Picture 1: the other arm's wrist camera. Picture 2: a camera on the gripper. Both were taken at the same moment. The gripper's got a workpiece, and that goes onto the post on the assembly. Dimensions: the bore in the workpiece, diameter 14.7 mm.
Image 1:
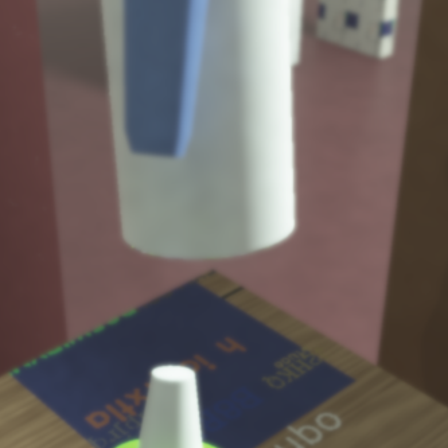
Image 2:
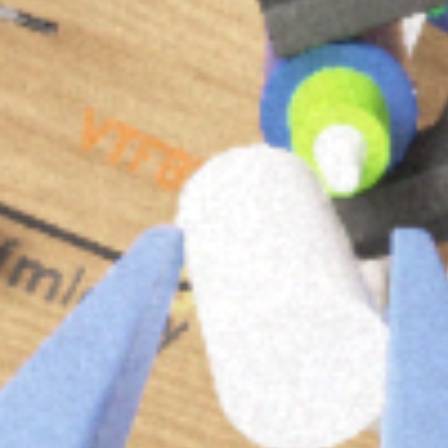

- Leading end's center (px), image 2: (254, 215)
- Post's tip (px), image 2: (342, 176)
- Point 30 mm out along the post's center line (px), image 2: (348, 278)
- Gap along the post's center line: 12 mm
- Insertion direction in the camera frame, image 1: [-0.04, 0.98, 0.21]
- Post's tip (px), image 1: (173, 373)
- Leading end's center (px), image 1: (207, 230)

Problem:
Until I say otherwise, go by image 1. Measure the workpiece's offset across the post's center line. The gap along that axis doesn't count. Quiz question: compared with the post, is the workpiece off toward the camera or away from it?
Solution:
Away from it

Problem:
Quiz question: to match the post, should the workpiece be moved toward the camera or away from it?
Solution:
Toward it
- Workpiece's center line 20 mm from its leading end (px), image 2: (282, 297)

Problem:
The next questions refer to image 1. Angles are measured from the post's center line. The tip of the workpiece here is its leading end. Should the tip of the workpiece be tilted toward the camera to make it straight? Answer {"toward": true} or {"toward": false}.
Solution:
{"toward": true}

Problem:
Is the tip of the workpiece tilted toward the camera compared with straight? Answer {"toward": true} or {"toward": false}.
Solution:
{"toward": false}
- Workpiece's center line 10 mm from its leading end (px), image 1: (202, 133)

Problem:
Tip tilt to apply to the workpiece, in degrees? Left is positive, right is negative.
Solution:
+6.0°
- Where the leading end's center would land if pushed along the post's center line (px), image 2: (256, 178)
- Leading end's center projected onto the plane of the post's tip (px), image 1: (202, 343)

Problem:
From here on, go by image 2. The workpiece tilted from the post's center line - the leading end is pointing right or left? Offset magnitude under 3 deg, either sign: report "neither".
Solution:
Left

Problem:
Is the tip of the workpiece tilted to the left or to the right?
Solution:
The tip is tilted to the left.
